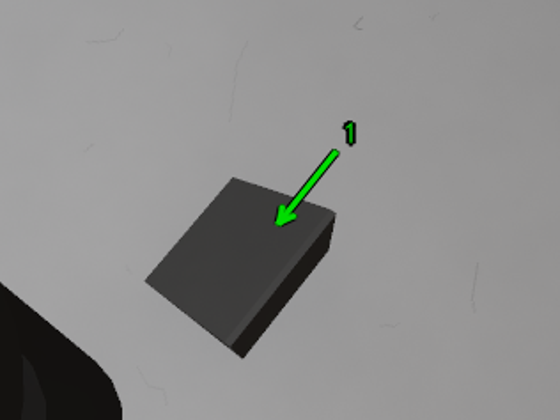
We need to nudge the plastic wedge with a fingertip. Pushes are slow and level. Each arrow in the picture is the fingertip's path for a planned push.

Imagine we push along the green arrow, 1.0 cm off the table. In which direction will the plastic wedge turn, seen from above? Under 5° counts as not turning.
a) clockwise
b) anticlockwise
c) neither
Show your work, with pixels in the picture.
The push goes from (335, 152) to (279, 222).
In the picture, it goes mostly down.
The center of mass is at (248, 267).
The push's line passes through the center of mass.
Pushing down, through the center of mass, slides it with almost no turn.
Answer: c
